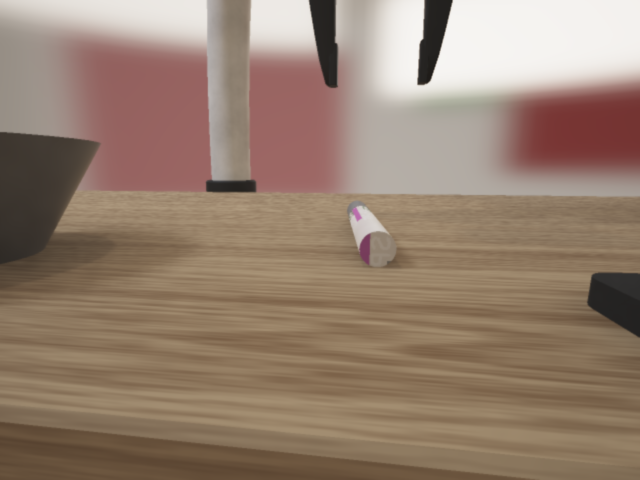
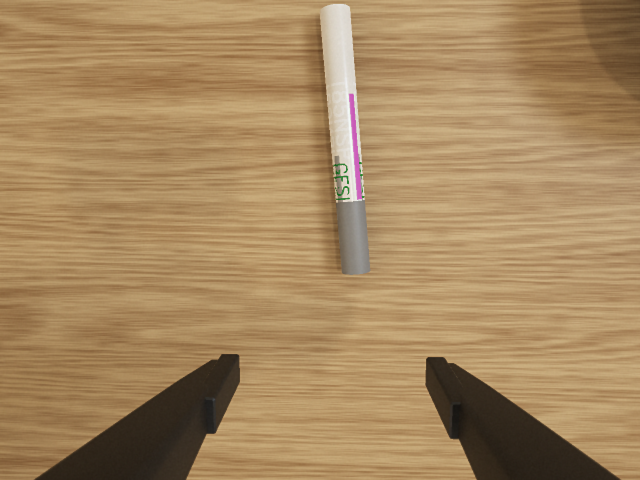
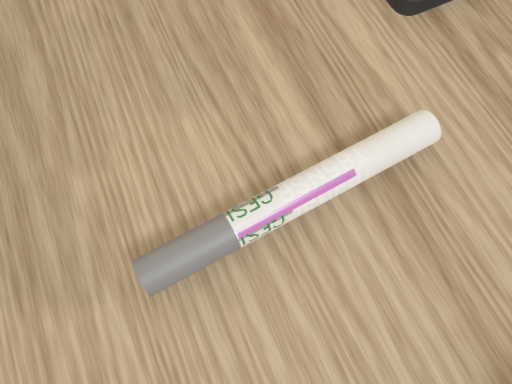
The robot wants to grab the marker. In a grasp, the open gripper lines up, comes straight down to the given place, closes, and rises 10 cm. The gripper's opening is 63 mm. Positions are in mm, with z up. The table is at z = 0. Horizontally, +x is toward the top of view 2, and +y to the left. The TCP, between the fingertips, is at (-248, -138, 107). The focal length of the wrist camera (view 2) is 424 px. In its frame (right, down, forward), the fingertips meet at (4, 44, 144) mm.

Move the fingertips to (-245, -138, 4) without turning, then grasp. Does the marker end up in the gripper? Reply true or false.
false
